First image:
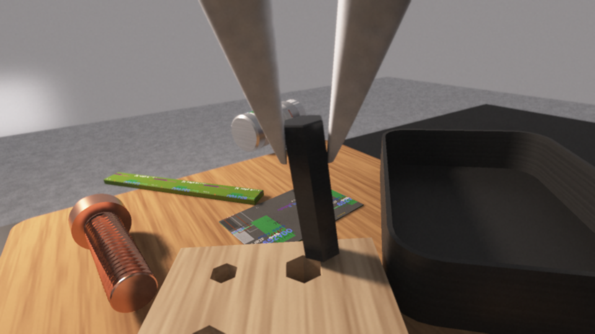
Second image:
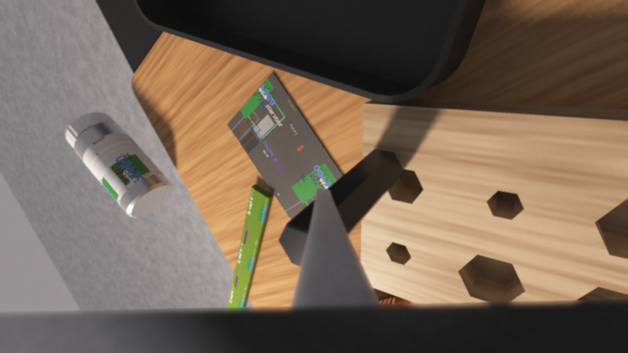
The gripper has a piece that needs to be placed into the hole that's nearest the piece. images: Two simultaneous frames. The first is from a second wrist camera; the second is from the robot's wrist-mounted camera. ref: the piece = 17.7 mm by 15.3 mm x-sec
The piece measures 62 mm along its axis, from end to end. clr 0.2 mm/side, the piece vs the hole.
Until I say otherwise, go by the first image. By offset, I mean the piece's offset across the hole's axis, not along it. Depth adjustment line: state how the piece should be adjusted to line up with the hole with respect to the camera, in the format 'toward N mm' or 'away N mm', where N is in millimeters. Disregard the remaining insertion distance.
toward 8 mm

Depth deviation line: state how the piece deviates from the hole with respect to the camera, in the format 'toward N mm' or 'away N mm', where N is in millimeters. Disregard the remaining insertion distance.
away 8 mm

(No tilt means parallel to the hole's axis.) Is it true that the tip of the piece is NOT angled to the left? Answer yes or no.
yes

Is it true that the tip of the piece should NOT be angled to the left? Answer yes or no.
no

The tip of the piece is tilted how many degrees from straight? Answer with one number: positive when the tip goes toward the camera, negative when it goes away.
+2°

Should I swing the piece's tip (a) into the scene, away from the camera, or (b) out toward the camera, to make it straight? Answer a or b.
a

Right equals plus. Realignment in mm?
-9 mm

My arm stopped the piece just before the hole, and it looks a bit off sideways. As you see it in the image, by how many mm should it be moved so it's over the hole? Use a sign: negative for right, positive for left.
+9 mm
